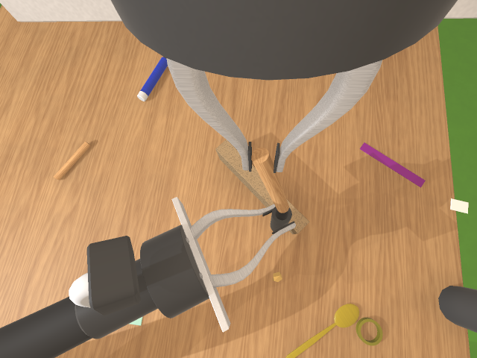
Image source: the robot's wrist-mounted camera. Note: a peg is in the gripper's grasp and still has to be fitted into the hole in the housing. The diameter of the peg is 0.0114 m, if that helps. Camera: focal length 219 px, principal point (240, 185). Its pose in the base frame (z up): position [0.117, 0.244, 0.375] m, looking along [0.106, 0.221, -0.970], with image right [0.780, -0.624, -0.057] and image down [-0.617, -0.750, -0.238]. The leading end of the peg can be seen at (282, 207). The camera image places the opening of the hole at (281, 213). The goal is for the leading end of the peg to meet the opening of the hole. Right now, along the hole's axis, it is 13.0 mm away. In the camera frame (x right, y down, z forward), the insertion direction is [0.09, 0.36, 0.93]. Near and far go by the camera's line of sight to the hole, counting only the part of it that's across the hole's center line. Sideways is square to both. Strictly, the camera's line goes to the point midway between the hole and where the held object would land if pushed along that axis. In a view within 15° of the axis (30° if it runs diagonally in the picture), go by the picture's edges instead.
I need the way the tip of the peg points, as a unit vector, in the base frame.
[0.06, -0.36, -0.93]
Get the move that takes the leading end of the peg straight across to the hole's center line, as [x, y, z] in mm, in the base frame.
[-1.8, -2.2, 0.4]
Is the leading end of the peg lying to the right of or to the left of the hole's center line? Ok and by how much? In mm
1 mm left
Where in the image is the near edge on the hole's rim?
(280, 219)
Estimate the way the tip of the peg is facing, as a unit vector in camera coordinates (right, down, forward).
[0.32, 0.45, 0.83]
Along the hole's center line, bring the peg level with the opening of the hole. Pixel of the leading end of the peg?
(281, 210)
